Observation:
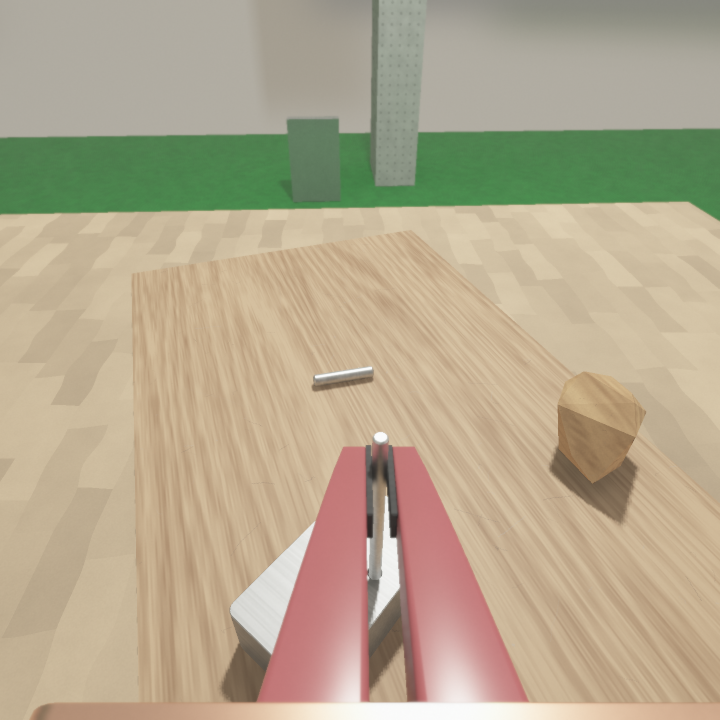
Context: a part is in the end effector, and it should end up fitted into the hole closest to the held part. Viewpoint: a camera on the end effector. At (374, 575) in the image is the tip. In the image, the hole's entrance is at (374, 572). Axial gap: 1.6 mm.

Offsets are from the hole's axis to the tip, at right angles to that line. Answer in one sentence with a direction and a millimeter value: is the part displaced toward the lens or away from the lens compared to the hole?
It is displaced 1.7 mm toward the lens.
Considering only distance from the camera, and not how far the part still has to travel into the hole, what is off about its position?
It is too close to the camera
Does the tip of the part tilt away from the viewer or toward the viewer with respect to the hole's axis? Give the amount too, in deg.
0 degrees
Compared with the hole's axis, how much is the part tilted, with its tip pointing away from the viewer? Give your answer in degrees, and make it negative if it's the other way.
0
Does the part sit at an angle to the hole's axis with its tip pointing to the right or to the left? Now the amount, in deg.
0 degrees
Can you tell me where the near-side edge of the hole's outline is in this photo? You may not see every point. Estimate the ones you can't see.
(374, 579)
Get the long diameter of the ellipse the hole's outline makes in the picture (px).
15
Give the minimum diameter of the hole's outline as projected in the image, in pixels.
14
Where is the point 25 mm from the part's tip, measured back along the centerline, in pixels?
(376, 530)
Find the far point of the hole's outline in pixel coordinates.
(375, 565)
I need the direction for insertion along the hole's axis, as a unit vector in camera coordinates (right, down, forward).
[0.00, 0.79, 0.61]
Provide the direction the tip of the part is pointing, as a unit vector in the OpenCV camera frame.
[0.00, 0.79, 0.61]
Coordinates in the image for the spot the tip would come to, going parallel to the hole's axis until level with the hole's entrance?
(374, 577)
